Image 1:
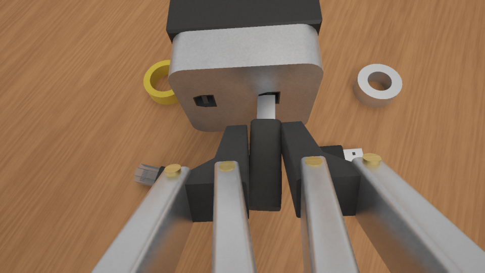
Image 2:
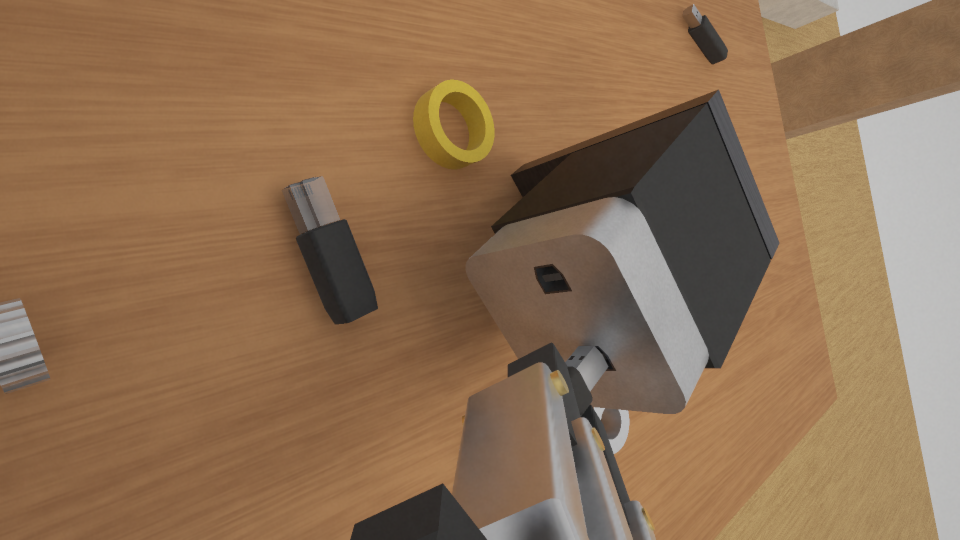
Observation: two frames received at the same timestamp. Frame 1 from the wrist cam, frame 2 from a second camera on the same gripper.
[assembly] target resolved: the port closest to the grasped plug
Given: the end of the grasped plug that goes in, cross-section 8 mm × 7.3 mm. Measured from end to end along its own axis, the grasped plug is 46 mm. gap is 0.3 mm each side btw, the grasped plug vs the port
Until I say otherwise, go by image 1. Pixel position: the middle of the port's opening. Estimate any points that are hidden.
(269, 98)
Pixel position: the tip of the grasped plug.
(266, 99)
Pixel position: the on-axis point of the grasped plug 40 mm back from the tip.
(264, 192)
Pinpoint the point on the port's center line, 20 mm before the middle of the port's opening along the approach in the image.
(271, 141)
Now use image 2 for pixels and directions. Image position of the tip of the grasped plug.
(591, 355)
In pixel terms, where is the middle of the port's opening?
(595, 358)
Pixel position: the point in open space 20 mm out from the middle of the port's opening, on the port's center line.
(561, 408)
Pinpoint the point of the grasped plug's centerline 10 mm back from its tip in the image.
(574, 378)
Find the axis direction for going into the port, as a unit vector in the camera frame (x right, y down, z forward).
[0.58, -0.57, 0.58]
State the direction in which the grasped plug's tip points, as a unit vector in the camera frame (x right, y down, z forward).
[0.61, -0.52, 0.60]
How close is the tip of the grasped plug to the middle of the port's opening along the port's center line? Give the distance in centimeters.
0.0 cm
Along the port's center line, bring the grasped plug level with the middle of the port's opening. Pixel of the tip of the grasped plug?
(592, 355)
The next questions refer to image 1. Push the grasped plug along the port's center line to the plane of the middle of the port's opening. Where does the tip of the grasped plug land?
(266, 98)
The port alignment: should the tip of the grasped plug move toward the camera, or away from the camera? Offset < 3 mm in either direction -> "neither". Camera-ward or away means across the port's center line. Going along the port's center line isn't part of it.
neither
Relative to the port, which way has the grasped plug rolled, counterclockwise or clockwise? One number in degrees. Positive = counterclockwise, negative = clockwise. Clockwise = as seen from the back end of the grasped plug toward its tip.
0
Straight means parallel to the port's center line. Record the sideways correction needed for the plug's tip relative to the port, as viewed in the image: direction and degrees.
Left, 3°
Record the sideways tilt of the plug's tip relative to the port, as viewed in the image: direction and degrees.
Right, 3°
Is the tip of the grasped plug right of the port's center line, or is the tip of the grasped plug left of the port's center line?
left
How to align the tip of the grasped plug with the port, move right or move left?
right
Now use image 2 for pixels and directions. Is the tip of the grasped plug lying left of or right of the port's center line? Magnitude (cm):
left, 0.1 cm
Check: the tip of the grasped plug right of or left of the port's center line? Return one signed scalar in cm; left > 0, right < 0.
0.1
